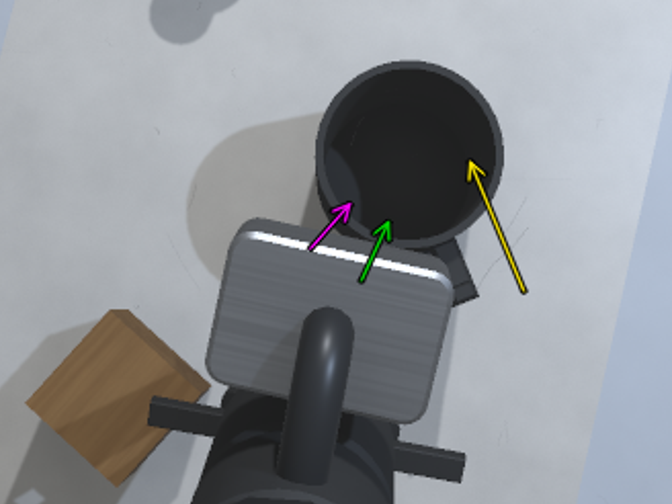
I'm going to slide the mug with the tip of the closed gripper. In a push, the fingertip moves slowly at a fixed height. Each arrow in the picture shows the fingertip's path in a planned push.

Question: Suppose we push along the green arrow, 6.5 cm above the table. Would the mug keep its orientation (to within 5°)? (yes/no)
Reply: yes
